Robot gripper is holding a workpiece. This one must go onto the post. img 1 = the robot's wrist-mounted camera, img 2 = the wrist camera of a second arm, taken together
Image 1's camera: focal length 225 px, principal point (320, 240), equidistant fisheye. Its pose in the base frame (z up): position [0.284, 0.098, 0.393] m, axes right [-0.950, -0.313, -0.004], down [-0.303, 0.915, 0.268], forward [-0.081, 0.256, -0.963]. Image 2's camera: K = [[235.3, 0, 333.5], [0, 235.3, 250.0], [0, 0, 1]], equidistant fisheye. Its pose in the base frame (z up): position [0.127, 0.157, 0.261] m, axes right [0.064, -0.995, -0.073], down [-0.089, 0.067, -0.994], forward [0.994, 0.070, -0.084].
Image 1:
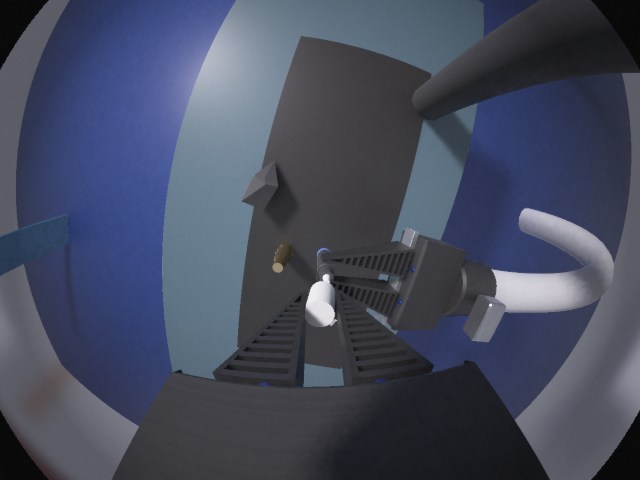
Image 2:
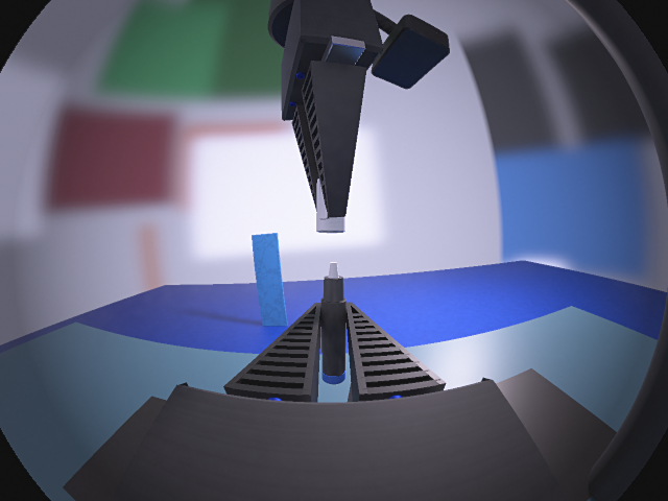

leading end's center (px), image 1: (322, 292)
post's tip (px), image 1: (327, 282)
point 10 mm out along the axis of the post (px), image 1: (327, 287)
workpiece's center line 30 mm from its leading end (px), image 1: (319, 314)
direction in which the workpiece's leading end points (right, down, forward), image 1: [0.07, -0.17, 0.98]
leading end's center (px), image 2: (330, 231)
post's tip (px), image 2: (333, 262)
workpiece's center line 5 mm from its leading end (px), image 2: (330, 223)
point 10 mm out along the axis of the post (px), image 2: (333, 244)
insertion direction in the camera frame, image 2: [0.00, 1.00, 0.08]
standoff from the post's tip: 17 mm
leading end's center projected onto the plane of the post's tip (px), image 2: (330, 261)
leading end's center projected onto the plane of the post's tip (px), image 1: (322, 283)
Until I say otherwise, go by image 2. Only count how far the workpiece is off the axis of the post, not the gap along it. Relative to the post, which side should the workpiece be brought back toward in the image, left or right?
Right
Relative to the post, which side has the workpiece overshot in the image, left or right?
Left
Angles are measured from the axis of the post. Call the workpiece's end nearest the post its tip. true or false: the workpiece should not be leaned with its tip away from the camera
false
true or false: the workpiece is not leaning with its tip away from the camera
true
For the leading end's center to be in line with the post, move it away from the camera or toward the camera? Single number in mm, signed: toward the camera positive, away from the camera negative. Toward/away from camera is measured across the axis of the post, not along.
3
